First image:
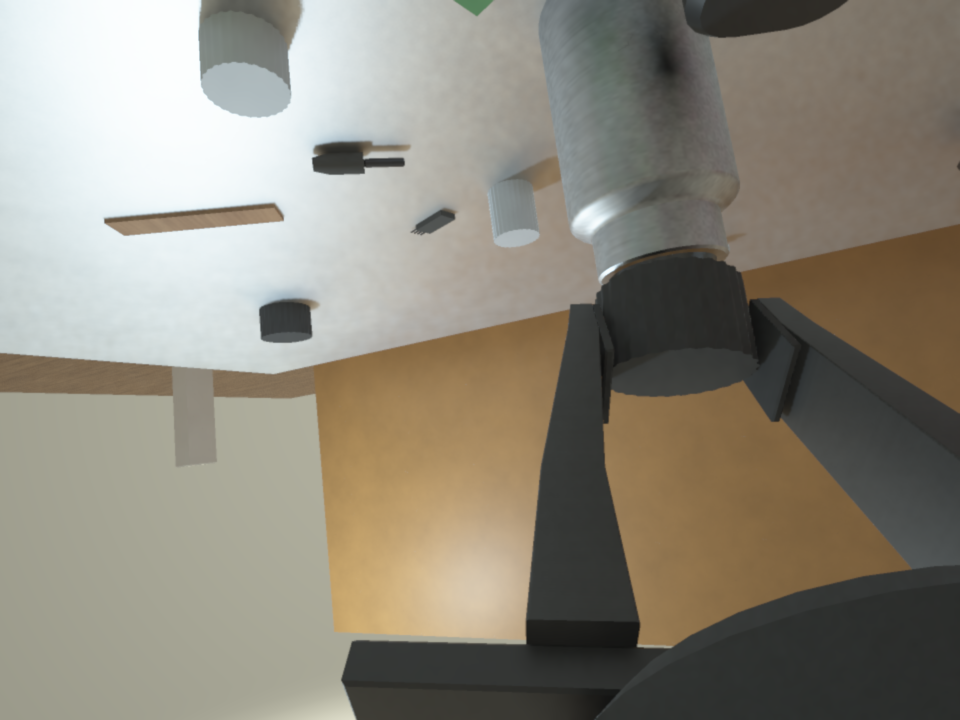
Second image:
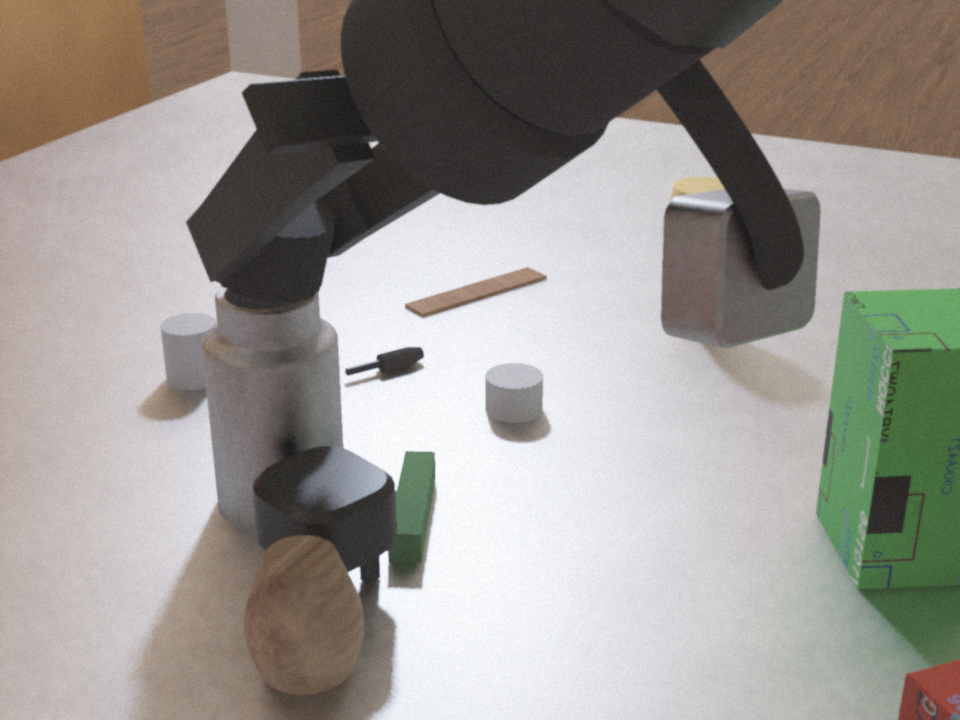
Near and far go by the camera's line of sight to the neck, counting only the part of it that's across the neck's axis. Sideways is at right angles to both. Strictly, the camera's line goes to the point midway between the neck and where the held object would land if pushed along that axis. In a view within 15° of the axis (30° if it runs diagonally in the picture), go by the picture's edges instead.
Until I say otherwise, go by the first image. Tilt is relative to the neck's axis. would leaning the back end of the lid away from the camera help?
yes
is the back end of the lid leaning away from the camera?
no
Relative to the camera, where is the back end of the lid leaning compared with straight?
Toward the camera
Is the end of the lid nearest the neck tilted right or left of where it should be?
right
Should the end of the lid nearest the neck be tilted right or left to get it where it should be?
left
